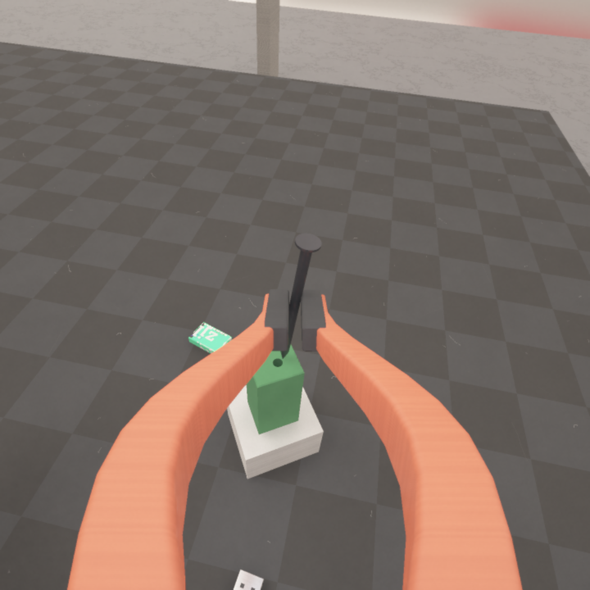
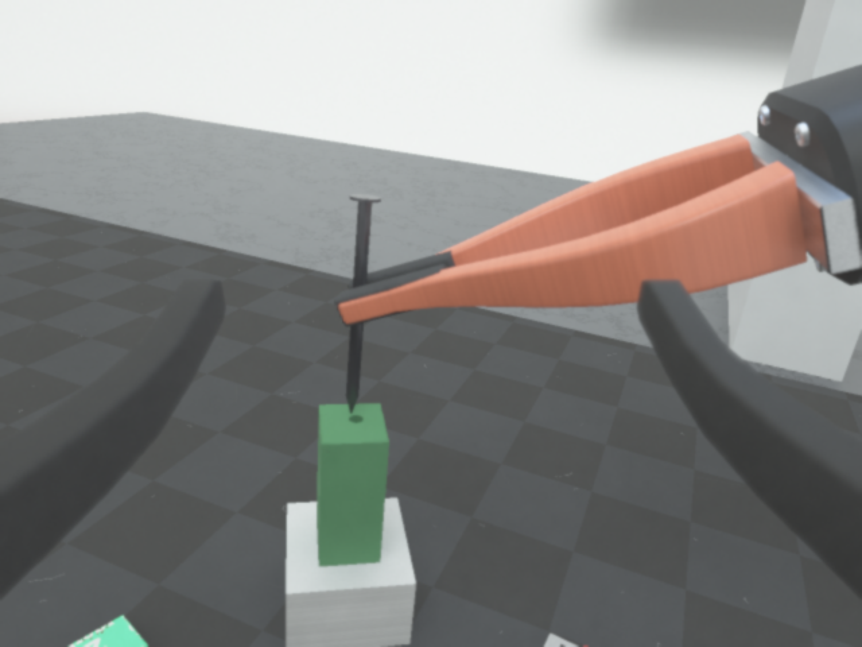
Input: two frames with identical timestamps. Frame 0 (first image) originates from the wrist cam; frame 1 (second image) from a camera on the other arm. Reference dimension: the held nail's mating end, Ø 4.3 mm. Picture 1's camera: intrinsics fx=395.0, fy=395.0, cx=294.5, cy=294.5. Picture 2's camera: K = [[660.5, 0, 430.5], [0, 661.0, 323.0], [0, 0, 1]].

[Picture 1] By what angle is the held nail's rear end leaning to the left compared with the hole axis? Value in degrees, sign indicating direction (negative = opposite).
-6

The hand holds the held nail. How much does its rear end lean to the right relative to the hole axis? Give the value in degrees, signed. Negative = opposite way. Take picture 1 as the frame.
6

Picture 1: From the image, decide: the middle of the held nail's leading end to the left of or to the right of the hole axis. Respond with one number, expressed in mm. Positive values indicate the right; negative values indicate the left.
2

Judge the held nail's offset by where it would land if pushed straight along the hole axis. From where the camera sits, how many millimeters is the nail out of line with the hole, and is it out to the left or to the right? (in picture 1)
2 mm, to the right

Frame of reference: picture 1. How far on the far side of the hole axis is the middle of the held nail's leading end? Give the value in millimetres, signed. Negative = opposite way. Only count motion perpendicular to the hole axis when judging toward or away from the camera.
3

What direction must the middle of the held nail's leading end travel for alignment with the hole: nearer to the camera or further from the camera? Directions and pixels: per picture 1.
nearer
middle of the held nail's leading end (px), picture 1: (282, 358)
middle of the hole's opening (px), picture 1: (277, 362)
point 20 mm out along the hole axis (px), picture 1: (278, 336)
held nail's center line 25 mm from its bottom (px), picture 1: (290, 325)
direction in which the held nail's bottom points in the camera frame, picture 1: [-0.15, 0.69, 0.71]
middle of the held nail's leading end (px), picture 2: (351, 413)
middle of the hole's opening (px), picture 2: (356, 419)
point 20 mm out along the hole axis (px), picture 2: (358, 364)
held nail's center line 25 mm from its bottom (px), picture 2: (355, 342)
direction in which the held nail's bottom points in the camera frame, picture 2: [-0.10, 0.95, 0.31]
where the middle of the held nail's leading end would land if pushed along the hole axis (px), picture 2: (351, 414)
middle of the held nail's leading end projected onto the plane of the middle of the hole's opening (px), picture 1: (282, 358)

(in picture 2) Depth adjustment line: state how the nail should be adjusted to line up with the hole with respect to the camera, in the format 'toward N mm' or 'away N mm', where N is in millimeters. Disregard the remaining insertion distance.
toward 3 mm

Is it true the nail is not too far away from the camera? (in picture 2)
No

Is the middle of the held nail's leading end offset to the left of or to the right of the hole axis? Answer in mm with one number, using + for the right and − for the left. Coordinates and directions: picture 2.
-2
